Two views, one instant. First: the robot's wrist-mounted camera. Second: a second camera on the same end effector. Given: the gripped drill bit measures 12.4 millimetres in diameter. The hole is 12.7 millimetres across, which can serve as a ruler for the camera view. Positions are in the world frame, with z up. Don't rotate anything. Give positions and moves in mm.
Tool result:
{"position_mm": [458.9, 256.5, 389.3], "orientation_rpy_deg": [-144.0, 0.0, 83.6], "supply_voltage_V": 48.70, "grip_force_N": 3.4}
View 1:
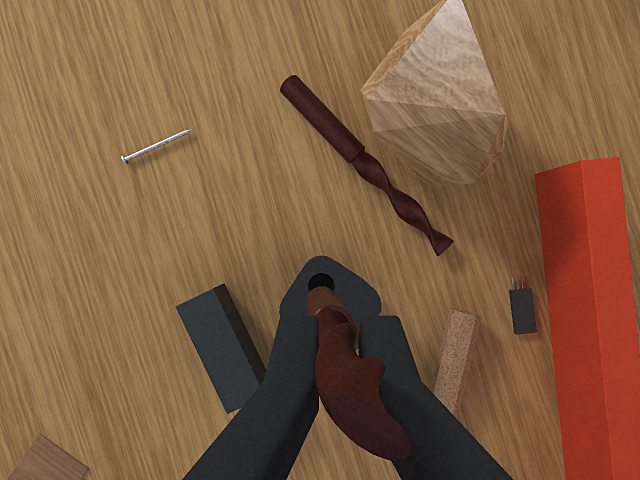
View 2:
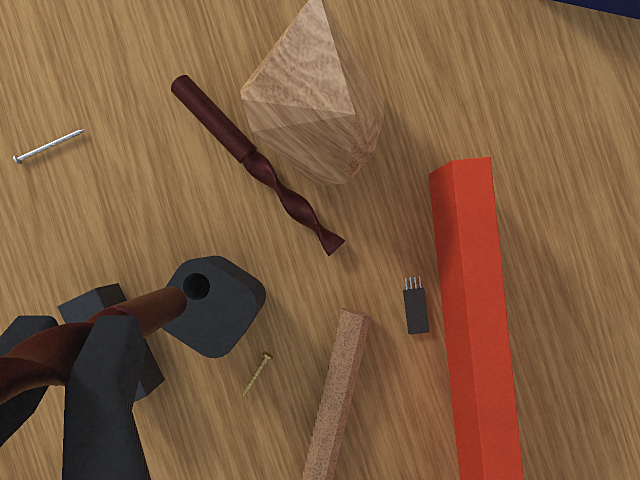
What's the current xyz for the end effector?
[458.9, 256.5, 389.3]
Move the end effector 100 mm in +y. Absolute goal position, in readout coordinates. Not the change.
[458.9, 356.5, 389.3]
